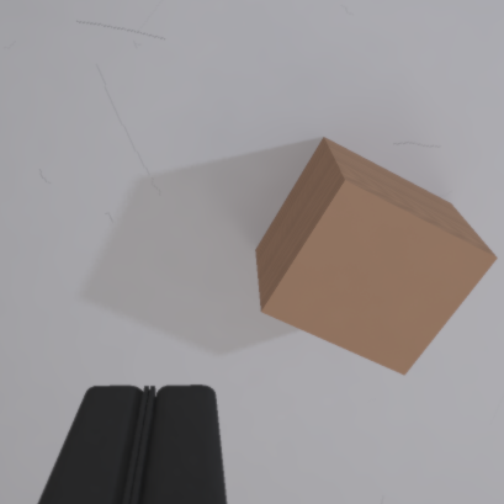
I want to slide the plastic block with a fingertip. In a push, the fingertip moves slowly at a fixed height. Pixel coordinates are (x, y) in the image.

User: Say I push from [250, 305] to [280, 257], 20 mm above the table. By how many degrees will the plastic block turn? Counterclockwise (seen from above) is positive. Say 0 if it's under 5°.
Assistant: -18
